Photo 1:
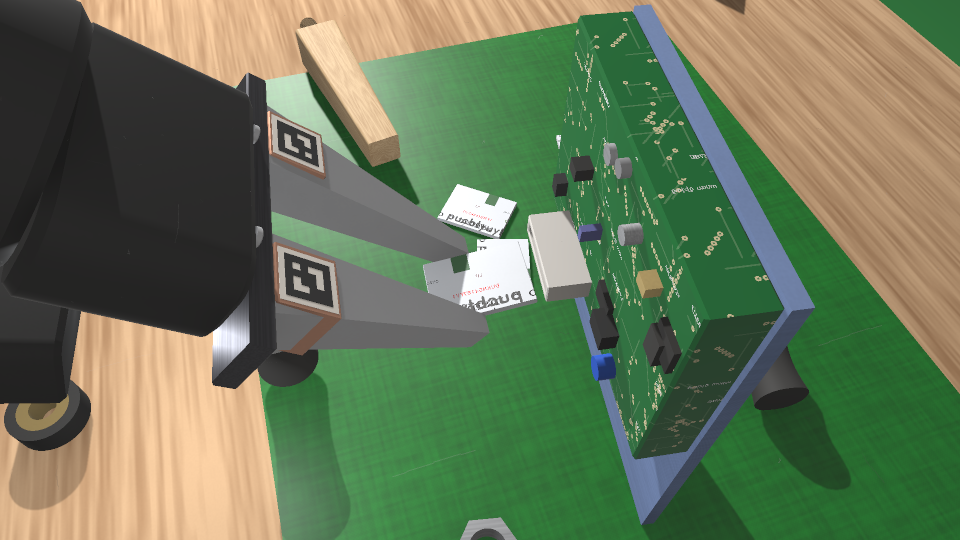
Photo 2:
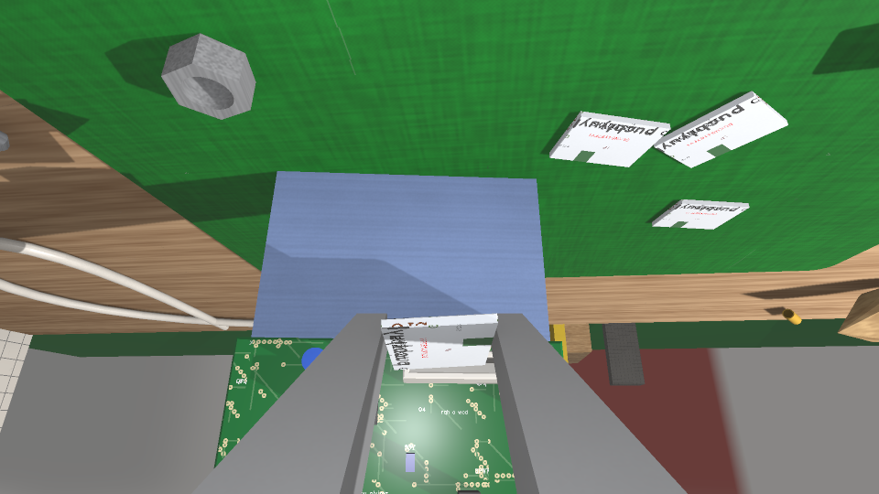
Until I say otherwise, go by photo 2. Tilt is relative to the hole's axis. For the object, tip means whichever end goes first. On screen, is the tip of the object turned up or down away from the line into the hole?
down
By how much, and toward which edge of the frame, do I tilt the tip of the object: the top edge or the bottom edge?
8° toward the top edge
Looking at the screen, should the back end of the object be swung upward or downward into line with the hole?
downward
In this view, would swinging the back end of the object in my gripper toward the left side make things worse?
Yes
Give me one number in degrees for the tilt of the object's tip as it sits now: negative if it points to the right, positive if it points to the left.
-3°
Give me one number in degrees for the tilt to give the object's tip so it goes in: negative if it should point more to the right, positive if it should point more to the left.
+3°
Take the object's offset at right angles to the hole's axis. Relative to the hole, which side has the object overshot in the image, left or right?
Left
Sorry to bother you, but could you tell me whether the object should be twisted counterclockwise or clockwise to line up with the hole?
Clockwise
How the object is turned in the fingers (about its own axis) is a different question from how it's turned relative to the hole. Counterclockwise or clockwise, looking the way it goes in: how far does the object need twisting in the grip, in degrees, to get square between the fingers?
clockwise, 3 degrees
